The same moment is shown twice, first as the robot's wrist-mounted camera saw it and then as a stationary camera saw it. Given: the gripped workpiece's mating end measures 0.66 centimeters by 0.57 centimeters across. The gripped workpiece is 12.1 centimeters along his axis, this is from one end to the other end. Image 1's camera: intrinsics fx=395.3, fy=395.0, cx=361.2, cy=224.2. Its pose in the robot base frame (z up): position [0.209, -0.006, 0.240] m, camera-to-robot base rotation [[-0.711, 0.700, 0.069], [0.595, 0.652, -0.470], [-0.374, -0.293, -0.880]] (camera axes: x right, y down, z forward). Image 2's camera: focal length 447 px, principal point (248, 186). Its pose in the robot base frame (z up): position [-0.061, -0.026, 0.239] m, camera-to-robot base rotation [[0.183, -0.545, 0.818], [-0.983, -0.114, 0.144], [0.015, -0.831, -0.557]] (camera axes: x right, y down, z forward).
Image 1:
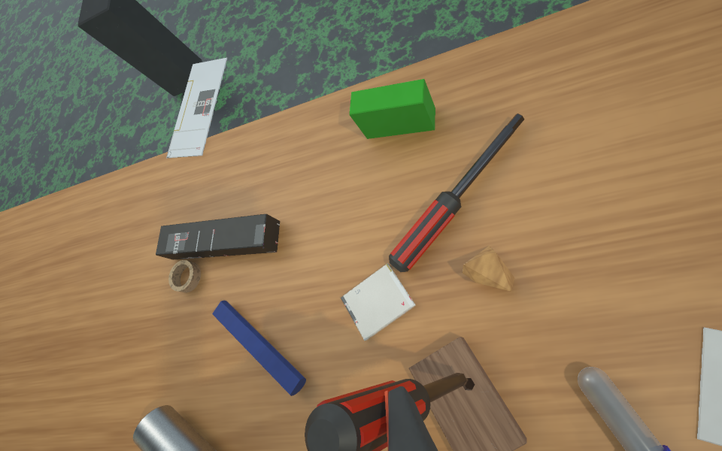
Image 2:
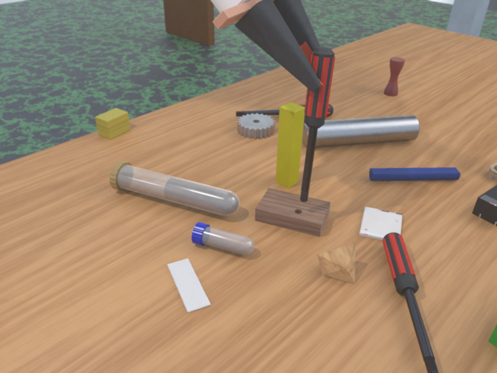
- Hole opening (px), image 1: (468, 384)
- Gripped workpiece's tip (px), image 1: (460, 379)
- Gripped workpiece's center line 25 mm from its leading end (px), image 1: (445, 385)
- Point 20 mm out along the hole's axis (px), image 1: (462, 386)
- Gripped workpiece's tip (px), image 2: (303, 200)
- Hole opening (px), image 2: (298, 211)
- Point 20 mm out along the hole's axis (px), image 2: (300, 191)
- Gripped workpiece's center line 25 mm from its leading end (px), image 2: (307, 172)
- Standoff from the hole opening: 12.1 mm
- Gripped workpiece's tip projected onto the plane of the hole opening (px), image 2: (302, 212)
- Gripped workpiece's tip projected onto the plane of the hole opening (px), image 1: (463, 377)
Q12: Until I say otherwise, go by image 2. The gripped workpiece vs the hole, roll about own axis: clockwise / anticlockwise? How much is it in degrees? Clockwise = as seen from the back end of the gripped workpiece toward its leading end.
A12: 6° clockwise
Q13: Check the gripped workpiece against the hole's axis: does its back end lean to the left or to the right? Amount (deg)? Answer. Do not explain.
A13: 2° right
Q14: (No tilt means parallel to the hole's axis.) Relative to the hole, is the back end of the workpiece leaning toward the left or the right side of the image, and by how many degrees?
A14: Toward the right side, 2 degrees
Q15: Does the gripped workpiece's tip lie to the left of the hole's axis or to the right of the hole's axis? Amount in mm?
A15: 3.5 mm right
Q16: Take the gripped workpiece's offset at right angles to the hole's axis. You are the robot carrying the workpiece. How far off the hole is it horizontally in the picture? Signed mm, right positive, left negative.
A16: +3.5 mm
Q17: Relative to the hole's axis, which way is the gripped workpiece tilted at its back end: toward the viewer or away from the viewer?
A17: Away
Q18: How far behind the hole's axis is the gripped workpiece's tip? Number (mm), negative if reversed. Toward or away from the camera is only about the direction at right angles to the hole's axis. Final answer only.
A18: -0.6
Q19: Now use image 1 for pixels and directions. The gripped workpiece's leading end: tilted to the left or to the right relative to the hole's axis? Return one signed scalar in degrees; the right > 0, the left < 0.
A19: +7
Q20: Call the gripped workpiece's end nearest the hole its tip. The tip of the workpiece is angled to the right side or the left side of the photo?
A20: It is angled to the right side.
